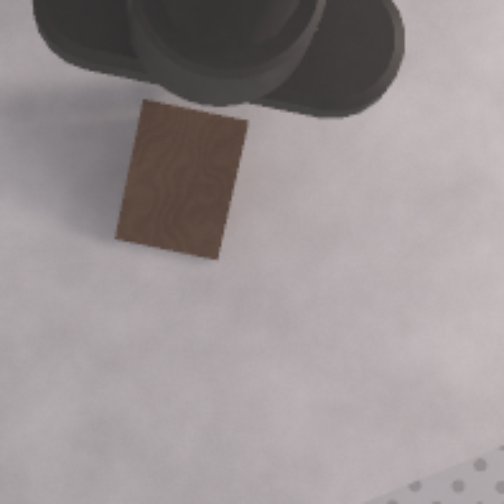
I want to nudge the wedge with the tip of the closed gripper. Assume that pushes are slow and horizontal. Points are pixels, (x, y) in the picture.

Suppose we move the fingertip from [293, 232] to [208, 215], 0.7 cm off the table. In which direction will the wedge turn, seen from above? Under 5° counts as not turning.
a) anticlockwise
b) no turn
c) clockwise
c
